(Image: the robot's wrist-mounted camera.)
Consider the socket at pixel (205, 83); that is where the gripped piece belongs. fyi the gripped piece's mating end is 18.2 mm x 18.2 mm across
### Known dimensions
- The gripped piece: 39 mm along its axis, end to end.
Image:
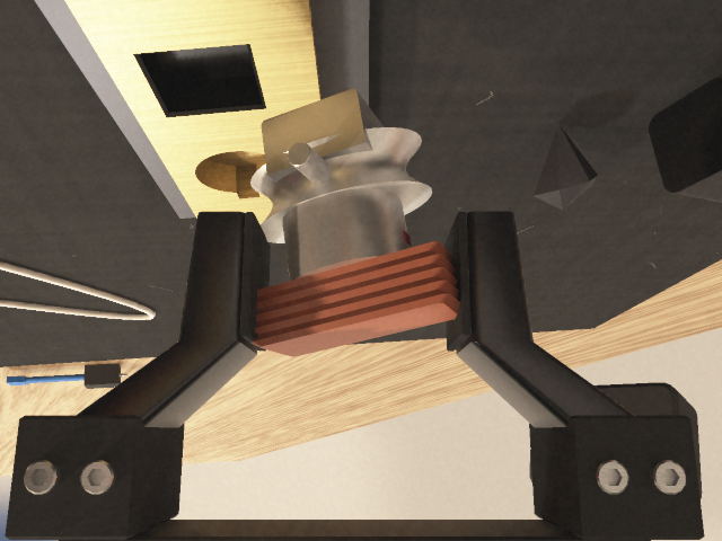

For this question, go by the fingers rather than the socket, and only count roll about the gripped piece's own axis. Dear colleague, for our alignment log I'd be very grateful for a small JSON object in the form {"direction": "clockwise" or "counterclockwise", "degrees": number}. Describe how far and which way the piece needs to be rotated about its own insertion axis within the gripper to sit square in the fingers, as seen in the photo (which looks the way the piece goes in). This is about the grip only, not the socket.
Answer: {"direction": "clockwise", "degrees": 21}
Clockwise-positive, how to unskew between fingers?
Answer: +21°
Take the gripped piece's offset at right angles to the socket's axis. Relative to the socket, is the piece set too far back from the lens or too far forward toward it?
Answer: Too far forward toward the lens, 3.0 mm.
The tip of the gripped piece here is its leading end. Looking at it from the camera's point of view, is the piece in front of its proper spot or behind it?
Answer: front
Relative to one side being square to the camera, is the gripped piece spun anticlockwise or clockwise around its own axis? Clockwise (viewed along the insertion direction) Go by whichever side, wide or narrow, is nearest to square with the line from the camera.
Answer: anticlockwise
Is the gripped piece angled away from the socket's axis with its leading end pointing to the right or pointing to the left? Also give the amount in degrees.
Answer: 3° left
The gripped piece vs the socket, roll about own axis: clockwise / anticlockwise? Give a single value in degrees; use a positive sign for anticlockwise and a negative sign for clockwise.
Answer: 21
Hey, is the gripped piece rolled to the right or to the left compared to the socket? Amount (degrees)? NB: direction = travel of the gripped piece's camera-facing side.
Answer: 21° left
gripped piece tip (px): (328,126)
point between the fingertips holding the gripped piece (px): (356,229)
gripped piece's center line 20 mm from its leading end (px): (344,226)
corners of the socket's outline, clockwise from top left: (138,56), (246,46), (262,107), (168,115)
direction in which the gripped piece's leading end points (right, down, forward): [-0.15, -0.94, 0.31]
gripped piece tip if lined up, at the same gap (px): (206,139)
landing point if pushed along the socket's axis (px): (323,71)
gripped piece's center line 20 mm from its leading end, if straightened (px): (337,226)
